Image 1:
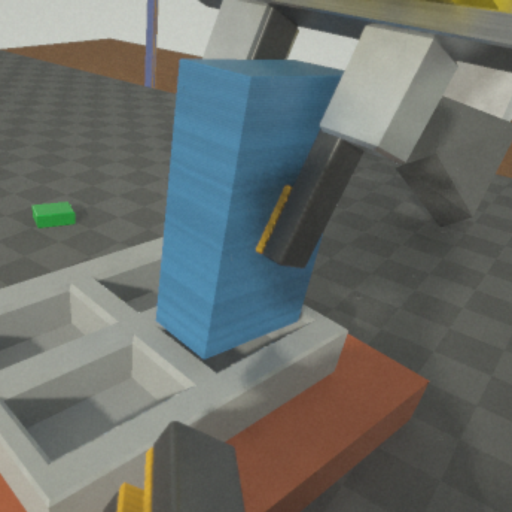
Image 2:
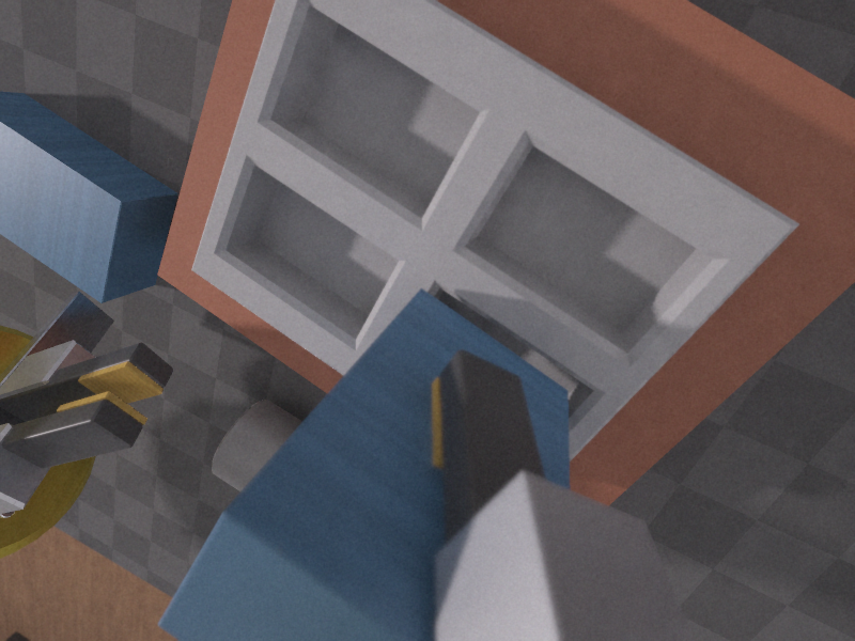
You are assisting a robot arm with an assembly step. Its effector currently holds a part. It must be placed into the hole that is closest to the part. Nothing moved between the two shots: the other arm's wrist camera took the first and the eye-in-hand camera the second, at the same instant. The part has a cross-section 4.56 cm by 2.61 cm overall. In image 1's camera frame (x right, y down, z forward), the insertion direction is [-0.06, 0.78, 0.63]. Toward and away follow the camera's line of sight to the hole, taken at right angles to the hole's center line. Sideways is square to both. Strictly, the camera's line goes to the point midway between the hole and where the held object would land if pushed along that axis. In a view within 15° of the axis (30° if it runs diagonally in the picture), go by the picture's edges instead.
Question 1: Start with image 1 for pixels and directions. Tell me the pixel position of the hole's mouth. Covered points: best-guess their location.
(237, 322)
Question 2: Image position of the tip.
(228, 322)
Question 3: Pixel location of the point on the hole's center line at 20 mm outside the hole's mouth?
(245, 274)
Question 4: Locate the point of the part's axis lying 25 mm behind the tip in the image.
(240, 257)
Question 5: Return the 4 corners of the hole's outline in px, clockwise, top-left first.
(162, 326), (252, 286), (308, 319), (217, 368)
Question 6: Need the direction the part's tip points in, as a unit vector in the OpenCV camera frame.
[-0.09, 0.81, 0.59]
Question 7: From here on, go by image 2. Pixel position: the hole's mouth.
(485, 380)
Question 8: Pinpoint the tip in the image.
(466, 373)
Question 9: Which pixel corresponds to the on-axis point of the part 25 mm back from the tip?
(446, 425)
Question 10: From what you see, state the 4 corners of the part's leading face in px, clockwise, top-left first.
(421, 287), (568, 389), (508, 452), (374, 359)
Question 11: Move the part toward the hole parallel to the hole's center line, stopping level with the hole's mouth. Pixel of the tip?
(469, 369)
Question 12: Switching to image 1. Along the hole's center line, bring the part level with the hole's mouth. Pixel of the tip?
(227, 327)
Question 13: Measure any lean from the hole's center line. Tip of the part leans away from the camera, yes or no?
No
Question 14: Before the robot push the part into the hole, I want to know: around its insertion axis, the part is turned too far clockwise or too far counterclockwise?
Too far clockwise
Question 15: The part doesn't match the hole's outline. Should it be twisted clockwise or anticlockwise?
anticlockwise
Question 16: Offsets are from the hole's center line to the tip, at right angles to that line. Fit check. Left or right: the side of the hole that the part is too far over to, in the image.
Left
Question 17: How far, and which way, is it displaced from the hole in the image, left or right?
3 mm left
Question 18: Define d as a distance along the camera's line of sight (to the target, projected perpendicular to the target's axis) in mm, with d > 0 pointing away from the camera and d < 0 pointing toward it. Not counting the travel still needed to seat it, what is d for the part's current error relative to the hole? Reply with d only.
-4
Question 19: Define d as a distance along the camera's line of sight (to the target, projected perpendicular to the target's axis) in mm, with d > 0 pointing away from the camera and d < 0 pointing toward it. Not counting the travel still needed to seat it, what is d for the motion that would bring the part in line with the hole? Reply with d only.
4
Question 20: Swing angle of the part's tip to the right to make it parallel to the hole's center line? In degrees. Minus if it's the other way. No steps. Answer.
1.3
